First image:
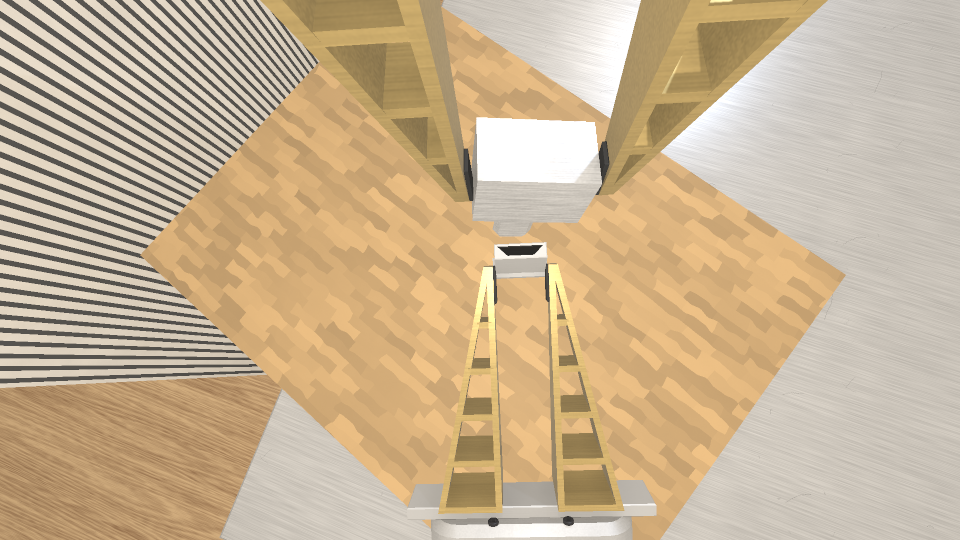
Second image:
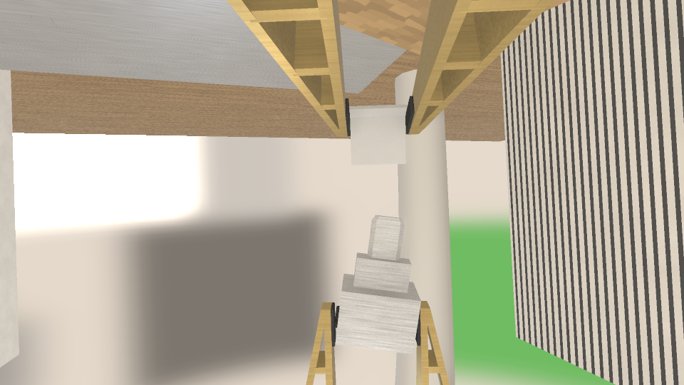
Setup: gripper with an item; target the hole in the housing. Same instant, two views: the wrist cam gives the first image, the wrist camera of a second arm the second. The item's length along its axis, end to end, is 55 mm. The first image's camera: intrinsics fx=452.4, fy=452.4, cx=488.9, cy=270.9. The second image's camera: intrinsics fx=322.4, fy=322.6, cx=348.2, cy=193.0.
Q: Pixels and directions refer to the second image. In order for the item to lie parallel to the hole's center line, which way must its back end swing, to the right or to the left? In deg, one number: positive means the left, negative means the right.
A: -8
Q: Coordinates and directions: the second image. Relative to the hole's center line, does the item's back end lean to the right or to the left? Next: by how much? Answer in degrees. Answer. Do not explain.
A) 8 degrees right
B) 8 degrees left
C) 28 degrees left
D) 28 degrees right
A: B
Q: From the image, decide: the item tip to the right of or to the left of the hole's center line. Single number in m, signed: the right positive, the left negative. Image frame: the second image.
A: 0.0042
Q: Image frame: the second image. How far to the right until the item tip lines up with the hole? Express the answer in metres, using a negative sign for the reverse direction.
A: -0.0042
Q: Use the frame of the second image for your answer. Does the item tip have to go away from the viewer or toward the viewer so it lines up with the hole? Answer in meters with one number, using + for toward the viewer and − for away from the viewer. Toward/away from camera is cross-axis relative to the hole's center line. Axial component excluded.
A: -0.0018
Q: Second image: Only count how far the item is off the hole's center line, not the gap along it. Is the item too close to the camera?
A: Yes.
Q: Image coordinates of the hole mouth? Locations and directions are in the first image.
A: [520, 250]
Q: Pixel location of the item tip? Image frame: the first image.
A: [510, 234]
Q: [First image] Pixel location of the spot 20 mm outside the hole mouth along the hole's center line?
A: [520, 231]
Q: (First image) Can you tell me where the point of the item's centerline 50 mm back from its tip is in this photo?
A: [535, 160]
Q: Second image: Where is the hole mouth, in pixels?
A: [378, 164]
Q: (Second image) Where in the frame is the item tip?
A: [389, 216]
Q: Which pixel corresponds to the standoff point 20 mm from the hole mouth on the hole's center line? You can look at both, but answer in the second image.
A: [379, 210]
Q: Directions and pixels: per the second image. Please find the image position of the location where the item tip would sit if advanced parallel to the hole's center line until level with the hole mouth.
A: [388, 164]
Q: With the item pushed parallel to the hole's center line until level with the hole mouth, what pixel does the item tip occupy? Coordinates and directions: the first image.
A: [511, 255]
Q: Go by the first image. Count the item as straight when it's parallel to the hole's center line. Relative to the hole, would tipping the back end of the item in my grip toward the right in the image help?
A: No
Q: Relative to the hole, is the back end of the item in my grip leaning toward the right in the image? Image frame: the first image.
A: Yes
